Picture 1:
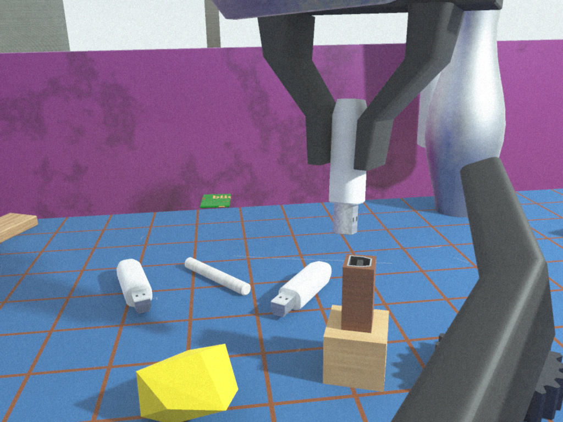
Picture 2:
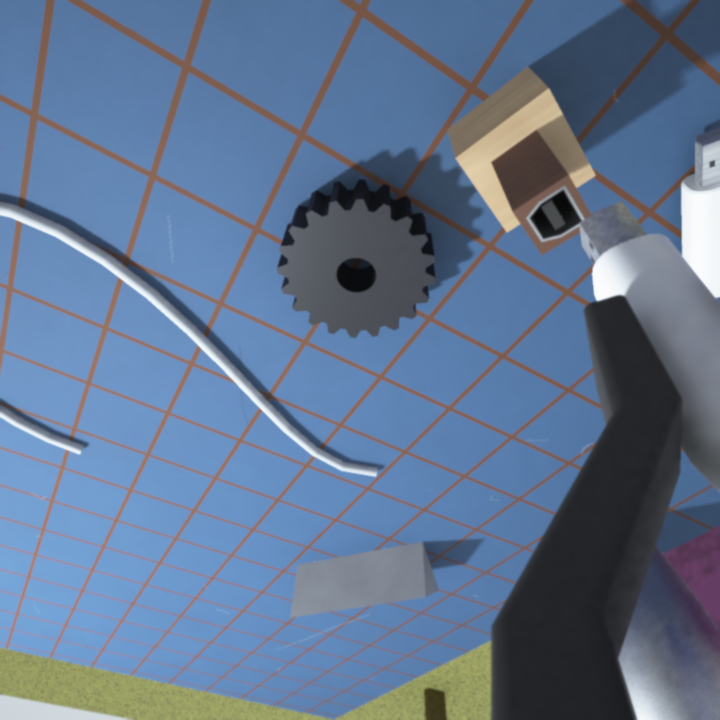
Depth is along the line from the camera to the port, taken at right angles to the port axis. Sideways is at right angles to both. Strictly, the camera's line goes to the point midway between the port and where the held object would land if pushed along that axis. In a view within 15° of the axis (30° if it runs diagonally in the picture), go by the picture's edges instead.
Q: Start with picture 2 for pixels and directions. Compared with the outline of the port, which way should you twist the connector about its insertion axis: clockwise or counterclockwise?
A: Twist it counterclockwise.
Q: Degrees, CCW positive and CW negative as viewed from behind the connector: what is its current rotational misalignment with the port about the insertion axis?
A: -15.8°
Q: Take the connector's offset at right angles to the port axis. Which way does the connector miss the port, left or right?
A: right
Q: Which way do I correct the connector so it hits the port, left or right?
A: left
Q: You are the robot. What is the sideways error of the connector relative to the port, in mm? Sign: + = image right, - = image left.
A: +5.9 mm
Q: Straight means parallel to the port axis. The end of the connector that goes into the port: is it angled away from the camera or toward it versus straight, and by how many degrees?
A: Toward the camera, 11.6°
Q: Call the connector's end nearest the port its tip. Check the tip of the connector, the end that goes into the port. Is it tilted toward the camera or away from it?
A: Toward the camera
